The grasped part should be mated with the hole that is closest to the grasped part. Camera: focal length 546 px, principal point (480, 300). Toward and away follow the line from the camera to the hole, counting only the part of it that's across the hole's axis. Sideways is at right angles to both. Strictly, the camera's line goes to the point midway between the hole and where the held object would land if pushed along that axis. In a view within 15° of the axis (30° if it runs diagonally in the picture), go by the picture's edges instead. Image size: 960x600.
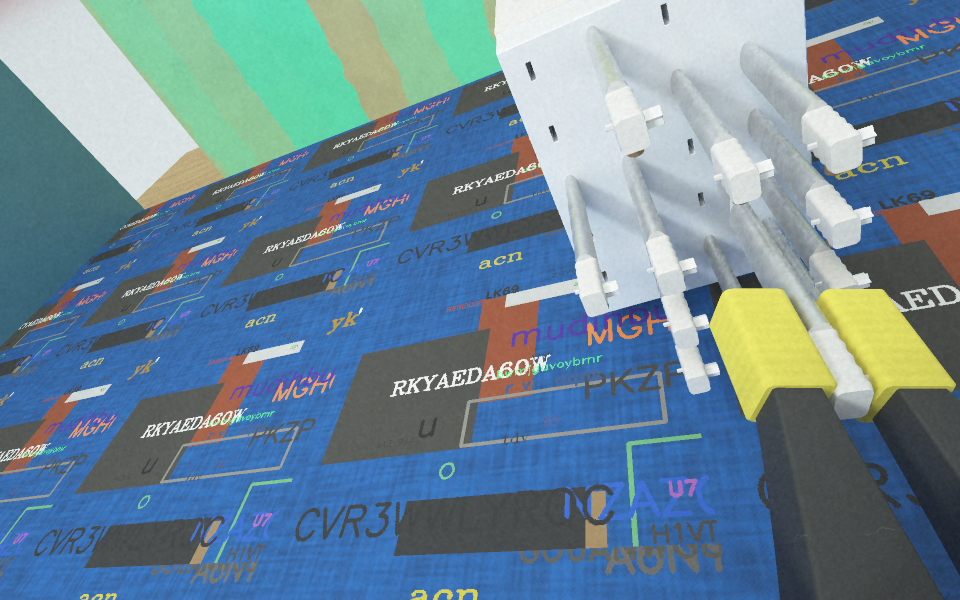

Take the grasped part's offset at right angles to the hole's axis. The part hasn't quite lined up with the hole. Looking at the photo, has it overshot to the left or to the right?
It has overshot to the right.

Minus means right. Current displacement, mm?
-1.6 mm

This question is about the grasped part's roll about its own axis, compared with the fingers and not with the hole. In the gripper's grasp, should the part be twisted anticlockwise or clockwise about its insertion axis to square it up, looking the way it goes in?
Clockwise

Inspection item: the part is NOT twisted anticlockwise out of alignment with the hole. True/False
True

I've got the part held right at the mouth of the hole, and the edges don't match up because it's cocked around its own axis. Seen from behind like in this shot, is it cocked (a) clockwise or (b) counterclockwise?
a

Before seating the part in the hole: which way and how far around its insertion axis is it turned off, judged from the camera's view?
clockwise 9°

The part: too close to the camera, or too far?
Too close

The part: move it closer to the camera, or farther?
Farther

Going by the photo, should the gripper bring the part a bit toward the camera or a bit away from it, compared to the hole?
A bit away from the camera, 2.4 mm.
